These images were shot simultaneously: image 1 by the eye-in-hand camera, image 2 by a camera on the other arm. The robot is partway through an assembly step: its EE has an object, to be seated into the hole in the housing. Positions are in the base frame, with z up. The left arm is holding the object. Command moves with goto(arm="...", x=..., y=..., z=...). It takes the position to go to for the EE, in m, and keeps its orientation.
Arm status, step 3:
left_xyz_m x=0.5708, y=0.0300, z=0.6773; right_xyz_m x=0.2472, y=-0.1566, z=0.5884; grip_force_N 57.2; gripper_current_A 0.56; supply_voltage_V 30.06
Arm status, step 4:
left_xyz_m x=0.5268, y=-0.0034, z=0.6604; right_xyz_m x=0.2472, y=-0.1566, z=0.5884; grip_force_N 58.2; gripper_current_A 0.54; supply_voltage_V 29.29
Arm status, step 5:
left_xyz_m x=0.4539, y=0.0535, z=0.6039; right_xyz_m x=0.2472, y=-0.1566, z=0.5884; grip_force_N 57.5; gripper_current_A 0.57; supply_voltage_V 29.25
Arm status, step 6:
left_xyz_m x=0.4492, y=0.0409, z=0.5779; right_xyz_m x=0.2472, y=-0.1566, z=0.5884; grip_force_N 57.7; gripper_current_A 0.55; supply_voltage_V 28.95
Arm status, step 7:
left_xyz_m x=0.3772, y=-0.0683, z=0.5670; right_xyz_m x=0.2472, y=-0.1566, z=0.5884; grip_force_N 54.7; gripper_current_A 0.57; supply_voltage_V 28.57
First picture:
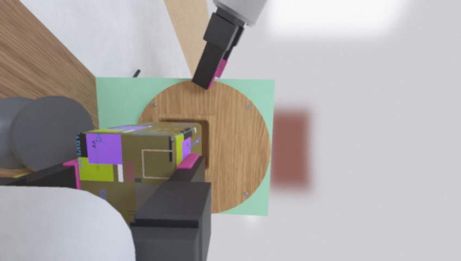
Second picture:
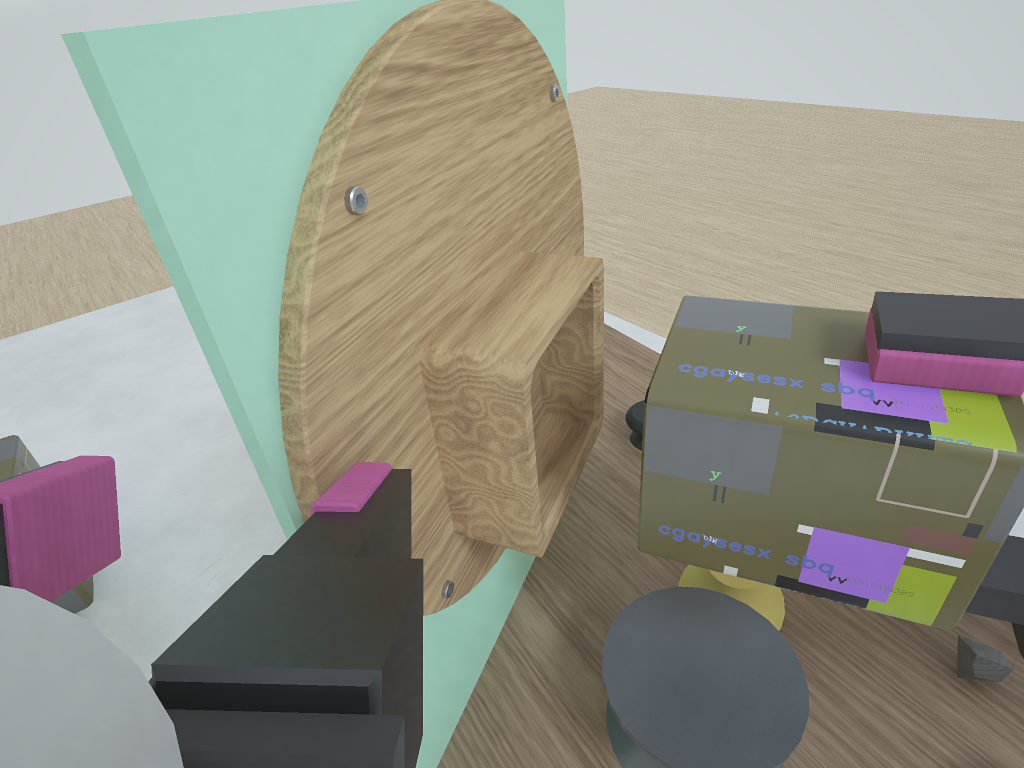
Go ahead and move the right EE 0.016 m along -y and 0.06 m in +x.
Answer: goto(arm="right", x=0.3072, y=-0.1726, z=0.5884)
